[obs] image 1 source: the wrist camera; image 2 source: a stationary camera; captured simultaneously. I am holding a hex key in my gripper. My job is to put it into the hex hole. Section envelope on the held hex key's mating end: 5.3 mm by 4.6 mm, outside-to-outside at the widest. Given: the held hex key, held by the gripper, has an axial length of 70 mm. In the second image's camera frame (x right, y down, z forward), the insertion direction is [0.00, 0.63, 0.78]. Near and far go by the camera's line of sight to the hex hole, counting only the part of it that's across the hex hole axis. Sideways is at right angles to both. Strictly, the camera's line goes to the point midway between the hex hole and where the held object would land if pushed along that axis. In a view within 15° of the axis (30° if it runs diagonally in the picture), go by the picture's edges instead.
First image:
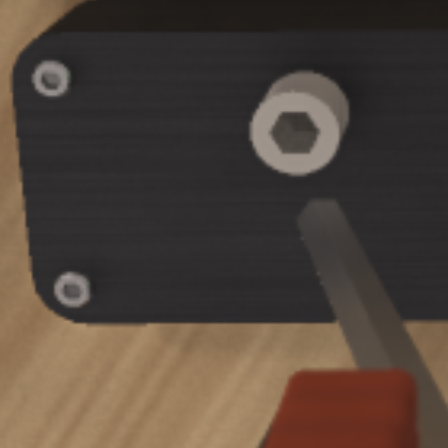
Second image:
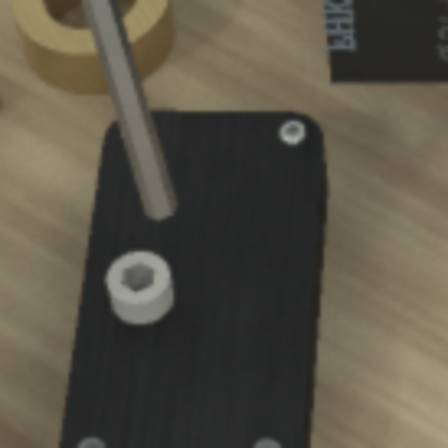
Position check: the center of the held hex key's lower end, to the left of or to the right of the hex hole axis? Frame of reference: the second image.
Right
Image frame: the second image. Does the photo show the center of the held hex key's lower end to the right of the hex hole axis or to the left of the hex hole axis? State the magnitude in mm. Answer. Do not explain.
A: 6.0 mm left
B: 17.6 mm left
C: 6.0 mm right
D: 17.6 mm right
C
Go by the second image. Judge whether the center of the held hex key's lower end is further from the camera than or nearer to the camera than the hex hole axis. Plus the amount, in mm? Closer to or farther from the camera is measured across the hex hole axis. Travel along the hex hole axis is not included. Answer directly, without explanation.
3.6 mm further
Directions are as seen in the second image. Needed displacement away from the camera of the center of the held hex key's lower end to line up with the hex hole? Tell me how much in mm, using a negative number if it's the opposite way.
-3.6
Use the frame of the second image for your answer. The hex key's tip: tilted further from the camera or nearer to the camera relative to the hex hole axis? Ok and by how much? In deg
22° nearer
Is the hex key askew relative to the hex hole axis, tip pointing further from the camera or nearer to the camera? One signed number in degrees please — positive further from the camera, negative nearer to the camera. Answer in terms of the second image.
-22
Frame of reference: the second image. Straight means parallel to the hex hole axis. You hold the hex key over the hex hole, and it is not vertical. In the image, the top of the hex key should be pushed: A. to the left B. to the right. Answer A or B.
B
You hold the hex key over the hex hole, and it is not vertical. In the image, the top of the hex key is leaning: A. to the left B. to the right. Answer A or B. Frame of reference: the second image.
A
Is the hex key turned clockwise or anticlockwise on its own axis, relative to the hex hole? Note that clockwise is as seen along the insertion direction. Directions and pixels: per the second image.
Clockwise
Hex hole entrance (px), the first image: [295, 133]
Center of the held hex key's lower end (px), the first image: [320, 220]
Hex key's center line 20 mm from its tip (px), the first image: [350, 284]
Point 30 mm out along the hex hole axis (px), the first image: [222, 272]
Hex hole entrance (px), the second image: [138, 277]
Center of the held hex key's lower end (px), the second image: [162, 212]
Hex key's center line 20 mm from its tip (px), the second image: [131, 109]
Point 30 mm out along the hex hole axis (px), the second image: [115, 169]
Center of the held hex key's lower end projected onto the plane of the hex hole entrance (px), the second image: [170, 252]
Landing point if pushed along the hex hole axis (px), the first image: [340, 171]
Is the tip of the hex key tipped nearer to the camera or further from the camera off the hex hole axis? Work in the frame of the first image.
Further
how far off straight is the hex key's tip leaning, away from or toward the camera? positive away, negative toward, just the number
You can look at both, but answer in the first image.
+18°
